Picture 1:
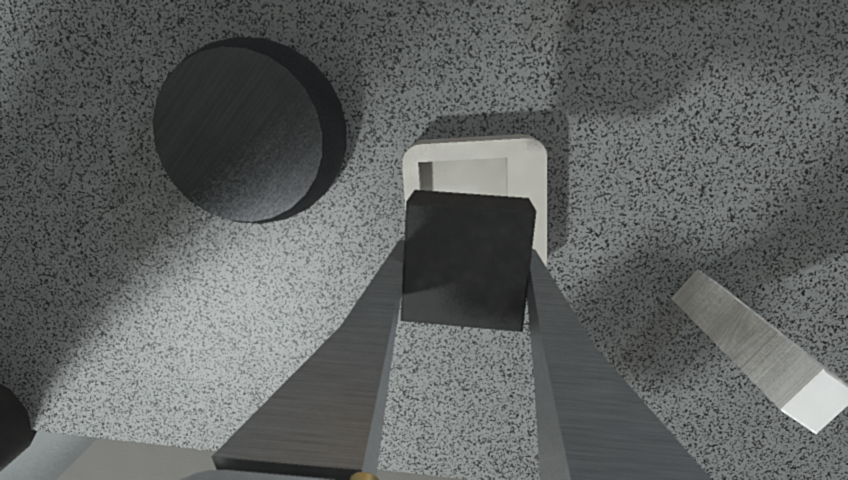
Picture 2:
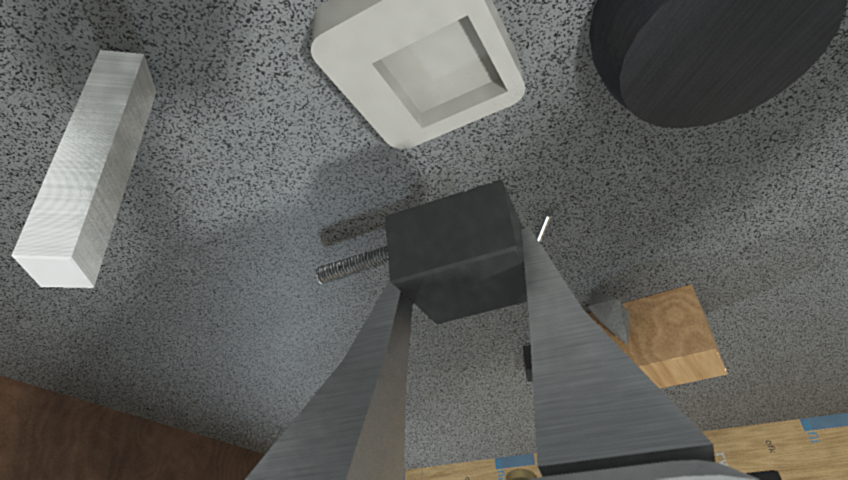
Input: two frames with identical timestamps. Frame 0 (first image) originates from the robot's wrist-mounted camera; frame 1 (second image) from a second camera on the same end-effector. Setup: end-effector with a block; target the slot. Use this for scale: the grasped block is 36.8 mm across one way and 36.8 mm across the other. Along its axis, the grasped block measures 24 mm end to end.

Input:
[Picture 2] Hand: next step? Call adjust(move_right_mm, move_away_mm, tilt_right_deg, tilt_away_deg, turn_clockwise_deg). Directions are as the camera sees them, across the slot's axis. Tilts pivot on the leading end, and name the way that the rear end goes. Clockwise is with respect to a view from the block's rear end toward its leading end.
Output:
adjust(-0.3, -1.0, -3, -2, -7)
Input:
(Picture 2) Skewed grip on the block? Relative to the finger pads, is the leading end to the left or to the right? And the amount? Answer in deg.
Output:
left, 1.9°
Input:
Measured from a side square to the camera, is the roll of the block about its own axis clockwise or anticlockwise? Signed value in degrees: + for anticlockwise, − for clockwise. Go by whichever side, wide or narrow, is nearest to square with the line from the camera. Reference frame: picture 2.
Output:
13.0
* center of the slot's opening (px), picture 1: (464, 203)
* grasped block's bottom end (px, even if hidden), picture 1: (466, 247)
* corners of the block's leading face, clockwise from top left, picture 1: (417, 191), (525, 199), (514, 301), (411, 292)
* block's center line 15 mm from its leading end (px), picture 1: (466, 260)
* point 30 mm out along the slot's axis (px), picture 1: (465, 219)
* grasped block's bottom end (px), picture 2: (460, 226)
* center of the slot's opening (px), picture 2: (442, 78)
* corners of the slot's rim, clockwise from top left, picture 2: (371, 63), (467, 15), (508, 91), (422, 128)
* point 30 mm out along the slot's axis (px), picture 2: (448, 133)
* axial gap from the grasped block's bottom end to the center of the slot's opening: 70.2 mm
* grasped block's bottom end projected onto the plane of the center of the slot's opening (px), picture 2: (443, 79)
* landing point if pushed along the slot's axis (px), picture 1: (464, 201)
